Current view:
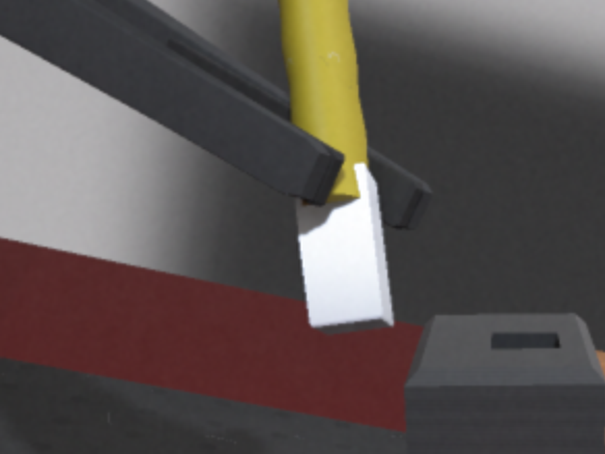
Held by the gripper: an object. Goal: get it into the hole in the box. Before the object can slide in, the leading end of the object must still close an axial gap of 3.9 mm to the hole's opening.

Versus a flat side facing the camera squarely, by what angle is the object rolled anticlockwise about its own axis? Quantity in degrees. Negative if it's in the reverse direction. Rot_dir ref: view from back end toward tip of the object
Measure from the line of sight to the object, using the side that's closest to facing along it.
-10

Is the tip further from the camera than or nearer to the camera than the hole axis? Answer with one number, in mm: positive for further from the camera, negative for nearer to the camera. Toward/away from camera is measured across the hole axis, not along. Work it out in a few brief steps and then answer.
Tip at (353, 326), hole at (525, 340)
Gap along the axis ≈ 3.9 mm
Pushed straight in, it lands at (356, 368)
Its miss has a component of 23.1 px nearer to the camera
Scale that way ≈ 2.53 px/mm
Offset = 23.1 / 2.53 = 9.1 mm
Answer: -9.1

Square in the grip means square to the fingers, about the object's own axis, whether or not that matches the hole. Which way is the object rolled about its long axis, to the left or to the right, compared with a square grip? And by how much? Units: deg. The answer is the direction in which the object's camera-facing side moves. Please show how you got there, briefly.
Across its tip, its midline runs from (318, 331) to (388, 322)
Square in the fingers, that would run from (324, 332) to (383, 320)
So it's rolled about 24° to the right
Answer: 24° right

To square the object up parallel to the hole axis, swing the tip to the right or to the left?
left

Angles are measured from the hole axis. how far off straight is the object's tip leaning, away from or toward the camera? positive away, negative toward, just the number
-20°

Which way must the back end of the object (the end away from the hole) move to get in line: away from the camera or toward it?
Toward it

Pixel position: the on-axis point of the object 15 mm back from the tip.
(333, 164)

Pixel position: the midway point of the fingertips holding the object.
(372, 195)

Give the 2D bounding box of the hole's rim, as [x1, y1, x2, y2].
[490, 332, 560, 349]

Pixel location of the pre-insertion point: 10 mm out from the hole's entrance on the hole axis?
(524, 242)

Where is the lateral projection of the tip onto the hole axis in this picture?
(525, 302)
